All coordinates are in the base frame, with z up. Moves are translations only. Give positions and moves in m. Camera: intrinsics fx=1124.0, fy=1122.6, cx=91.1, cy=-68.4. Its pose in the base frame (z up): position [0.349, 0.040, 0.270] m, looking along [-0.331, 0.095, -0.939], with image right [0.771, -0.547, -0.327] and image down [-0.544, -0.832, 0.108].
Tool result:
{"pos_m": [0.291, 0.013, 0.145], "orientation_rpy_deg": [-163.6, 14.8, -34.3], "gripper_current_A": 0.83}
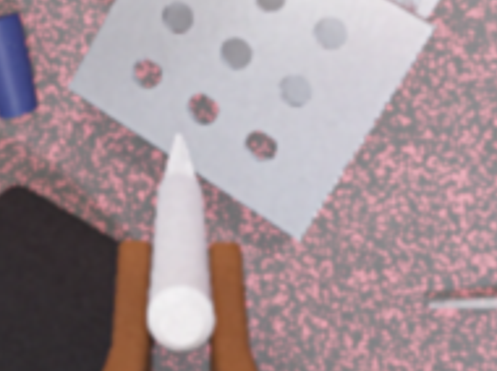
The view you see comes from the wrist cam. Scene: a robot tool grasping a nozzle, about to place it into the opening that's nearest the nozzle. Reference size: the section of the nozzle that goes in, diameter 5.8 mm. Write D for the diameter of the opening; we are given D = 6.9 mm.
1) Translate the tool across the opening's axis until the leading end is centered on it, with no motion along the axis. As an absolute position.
[0.291, 0.013, 0.145]
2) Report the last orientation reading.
[-163.6, 14.8, -34.3]
